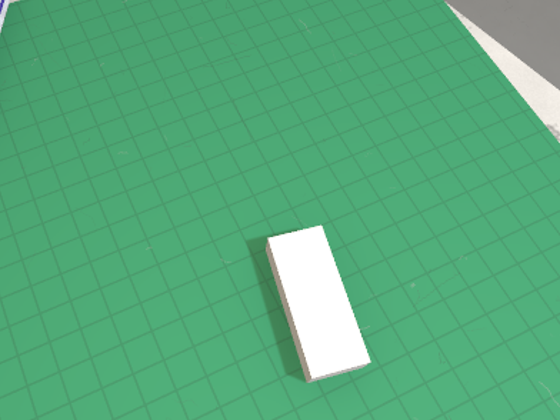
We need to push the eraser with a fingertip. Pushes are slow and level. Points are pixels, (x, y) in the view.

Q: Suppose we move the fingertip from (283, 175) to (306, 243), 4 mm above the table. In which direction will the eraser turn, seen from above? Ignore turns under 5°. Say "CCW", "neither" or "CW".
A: neither
